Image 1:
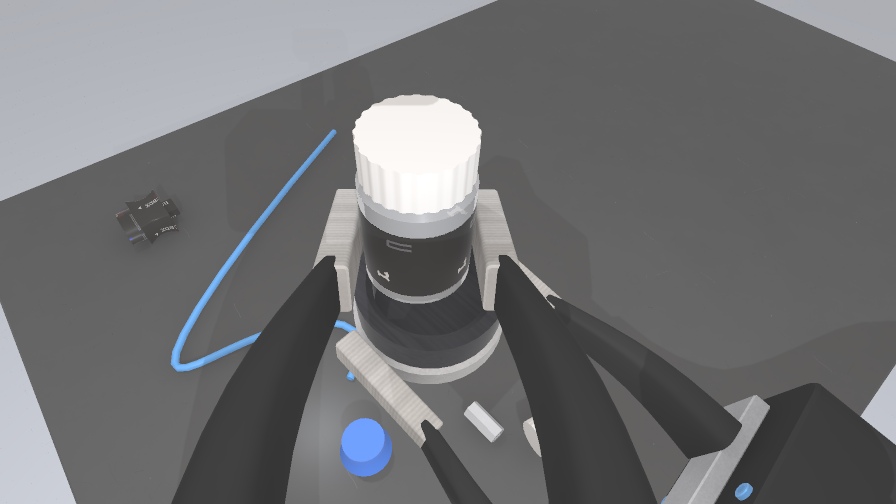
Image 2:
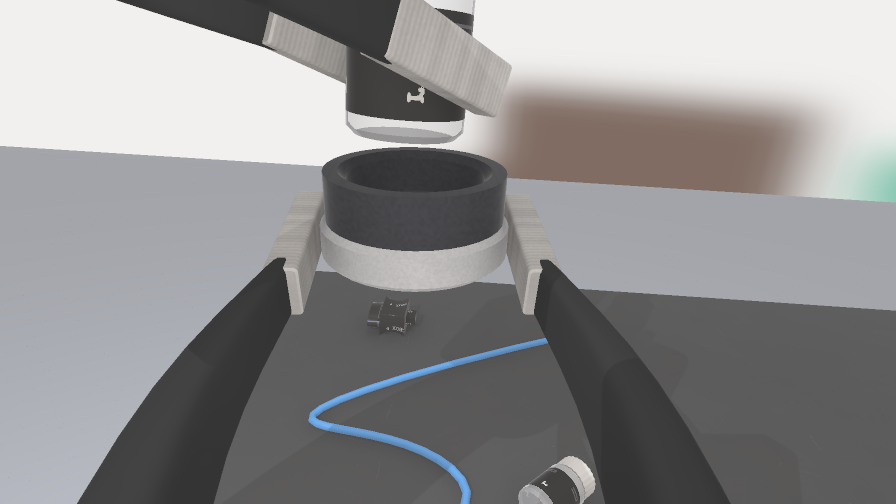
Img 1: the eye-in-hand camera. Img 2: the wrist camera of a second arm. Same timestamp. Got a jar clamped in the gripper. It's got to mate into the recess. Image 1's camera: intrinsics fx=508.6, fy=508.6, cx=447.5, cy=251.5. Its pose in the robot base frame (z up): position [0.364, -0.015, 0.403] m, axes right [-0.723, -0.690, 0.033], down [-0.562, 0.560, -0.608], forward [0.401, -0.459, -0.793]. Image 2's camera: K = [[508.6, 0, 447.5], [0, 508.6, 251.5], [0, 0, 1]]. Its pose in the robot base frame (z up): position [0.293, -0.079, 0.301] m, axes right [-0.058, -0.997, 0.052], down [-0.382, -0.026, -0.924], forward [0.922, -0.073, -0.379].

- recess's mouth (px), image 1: (431, 279)
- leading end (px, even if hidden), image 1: (417, 264)
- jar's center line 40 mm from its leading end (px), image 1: (417, 163)
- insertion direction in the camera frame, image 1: [-0.05, 0.57, 0.82]
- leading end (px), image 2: (404, 134)
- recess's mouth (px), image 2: (415, 168)
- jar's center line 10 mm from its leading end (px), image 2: (406, 95)
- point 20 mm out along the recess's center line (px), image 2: (416, 90)
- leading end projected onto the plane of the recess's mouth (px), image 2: (404, 165)
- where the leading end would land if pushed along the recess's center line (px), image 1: (417, 279)

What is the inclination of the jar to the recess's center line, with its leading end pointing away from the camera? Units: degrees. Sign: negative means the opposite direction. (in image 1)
-4

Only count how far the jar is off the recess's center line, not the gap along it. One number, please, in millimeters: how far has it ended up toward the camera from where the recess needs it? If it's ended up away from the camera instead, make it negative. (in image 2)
-3 mm

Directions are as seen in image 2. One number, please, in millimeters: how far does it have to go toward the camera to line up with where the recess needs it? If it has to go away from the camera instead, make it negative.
+3 mm

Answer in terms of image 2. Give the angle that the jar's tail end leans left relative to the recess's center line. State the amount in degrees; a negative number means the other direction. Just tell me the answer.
-3

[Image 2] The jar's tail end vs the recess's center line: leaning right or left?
right
